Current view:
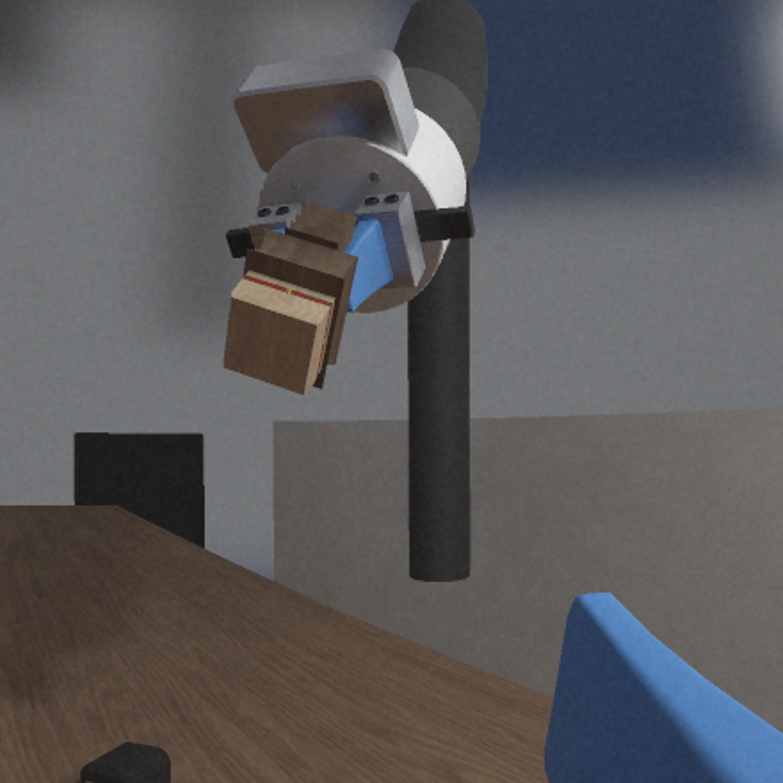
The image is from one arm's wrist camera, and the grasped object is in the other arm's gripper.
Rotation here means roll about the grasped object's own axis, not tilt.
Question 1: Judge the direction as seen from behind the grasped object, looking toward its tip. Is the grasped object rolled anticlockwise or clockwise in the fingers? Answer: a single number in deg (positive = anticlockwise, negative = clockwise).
+24.3
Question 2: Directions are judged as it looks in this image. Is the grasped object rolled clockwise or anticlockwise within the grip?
clockwise
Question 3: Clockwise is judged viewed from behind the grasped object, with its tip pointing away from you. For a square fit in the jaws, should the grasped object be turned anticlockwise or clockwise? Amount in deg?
24.3° clockwise
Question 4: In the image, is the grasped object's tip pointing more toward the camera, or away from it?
toward
